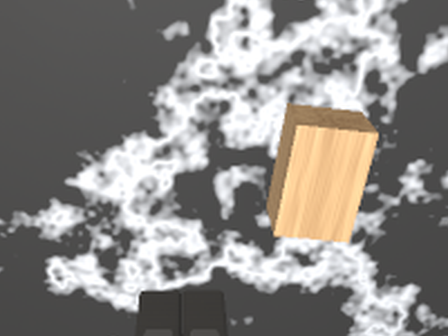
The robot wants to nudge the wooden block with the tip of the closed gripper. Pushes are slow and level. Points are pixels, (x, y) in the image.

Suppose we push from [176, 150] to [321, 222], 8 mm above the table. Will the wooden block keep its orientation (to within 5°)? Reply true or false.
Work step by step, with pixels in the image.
In the image, it goes mostly right.
The center of mass is at [318, 173].
The push's line passes below the center of mass.
Pushing right, below the center of mass, turns it counterclockwise.
Answer: false
